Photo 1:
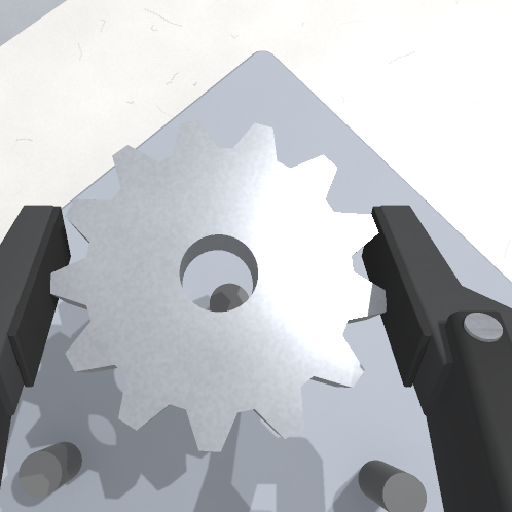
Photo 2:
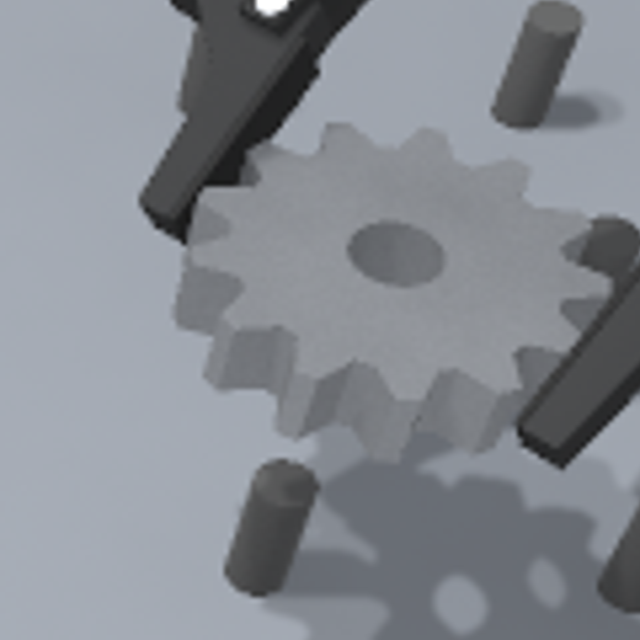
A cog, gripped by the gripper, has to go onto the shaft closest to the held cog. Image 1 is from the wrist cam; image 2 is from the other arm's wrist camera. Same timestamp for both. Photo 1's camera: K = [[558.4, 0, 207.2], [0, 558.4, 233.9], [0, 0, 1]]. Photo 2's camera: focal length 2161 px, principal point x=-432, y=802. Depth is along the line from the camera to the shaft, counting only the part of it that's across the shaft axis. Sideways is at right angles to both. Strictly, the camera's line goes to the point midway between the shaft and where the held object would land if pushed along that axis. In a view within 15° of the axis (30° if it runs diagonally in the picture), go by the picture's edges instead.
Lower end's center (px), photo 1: x=217, y=284
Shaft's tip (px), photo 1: x=229, y=303
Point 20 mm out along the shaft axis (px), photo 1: x=233, y=290
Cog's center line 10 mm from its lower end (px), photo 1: x=218, y=274
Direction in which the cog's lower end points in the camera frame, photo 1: [0.00, 0.26, 0.97]
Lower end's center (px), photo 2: x=373, y=317
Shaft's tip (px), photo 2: x=286, y=483
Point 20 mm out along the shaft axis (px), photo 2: x=318, y=388
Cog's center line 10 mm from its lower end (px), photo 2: x=394, y=261
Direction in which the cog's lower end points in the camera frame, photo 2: [0.04, 0.56, 0.83]
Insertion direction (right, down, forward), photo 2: [0.04, 0.56, 0.83]
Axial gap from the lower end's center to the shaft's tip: 35.2 mm
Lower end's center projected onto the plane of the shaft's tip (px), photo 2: x=311, y=490
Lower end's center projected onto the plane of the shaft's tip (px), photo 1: x=215, y=309

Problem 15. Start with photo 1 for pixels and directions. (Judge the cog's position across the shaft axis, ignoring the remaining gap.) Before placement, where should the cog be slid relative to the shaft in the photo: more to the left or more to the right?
It should be slid more to the right.

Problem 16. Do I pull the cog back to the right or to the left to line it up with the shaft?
right

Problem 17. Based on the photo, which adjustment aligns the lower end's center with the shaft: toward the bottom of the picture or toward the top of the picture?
Up

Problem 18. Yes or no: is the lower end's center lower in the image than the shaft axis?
Yes
